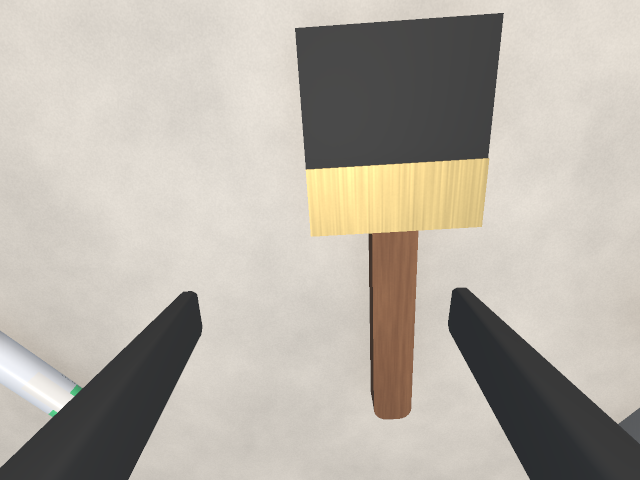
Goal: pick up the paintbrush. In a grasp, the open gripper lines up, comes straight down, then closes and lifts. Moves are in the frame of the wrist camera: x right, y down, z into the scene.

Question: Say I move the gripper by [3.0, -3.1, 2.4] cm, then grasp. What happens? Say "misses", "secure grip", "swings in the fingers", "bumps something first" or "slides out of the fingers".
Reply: misses

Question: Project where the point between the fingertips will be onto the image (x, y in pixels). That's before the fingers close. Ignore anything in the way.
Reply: [404, 211]

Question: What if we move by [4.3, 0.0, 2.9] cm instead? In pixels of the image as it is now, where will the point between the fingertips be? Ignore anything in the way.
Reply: [436, 294]

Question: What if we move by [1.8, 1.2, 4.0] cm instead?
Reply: [365, 319]
